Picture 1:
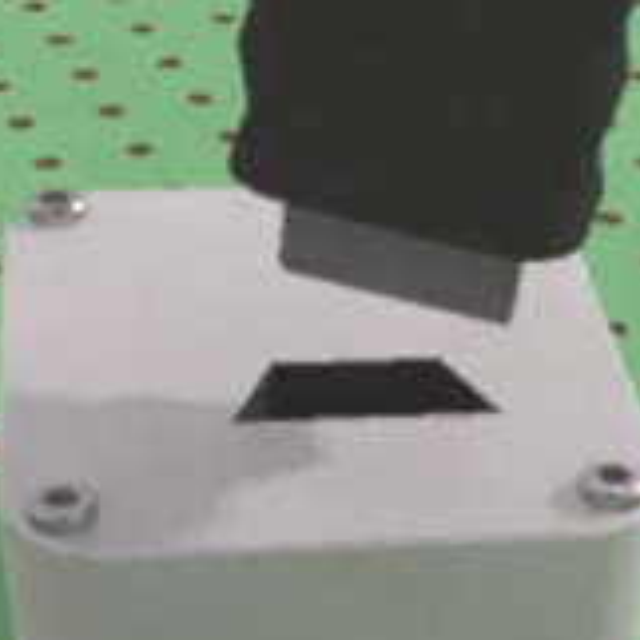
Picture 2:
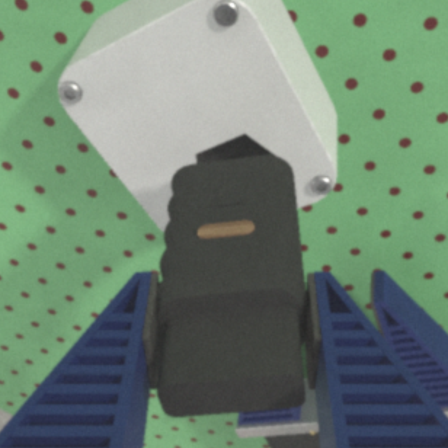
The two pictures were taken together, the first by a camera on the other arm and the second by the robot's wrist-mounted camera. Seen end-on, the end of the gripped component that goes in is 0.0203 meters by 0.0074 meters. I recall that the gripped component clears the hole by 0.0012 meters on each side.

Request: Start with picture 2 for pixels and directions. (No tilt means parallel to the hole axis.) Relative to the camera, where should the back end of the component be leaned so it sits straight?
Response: Away from the camera

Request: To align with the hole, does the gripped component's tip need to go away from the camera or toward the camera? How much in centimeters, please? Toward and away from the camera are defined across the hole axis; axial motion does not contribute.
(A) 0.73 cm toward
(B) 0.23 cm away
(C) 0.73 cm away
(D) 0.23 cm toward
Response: B

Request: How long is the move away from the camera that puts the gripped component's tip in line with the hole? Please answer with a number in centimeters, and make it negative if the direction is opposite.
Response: +0.23

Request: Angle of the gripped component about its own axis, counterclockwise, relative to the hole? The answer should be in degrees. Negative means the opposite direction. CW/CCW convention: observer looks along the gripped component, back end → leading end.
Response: -21

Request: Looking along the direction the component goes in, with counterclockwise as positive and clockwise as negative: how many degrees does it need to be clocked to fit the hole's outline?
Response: 21°
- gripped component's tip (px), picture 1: [403, 279]
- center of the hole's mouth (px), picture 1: [361, 388]
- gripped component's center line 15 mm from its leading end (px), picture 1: [430, 104]
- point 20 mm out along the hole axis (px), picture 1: [366, 166]
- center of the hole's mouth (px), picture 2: [228, 158]
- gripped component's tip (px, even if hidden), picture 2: [235, 175]
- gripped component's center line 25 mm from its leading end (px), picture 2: [234, 238]
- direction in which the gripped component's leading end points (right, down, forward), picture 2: [0.00, -0.68, 0.73]
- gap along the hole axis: 1.00 cm
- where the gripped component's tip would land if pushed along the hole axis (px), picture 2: [239, 152]
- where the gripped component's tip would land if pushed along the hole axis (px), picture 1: [399, 385]
